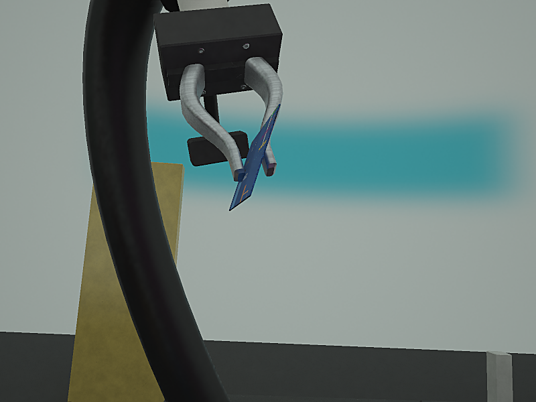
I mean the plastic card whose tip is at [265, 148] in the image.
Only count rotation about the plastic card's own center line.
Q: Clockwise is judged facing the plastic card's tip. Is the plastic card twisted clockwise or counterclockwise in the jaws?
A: clockwise
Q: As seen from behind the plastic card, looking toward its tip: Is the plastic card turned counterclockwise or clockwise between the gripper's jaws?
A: counterclockwise
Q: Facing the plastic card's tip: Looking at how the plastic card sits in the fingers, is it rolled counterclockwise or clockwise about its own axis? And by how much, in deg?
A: 30 degrees clockwise
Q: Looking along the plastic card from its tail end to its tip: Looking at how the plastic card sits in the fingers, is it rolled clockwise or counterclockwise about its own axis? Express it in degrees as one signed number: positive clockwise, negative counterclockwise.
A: -30
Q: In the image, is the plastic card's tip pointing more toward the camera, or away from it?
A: toward
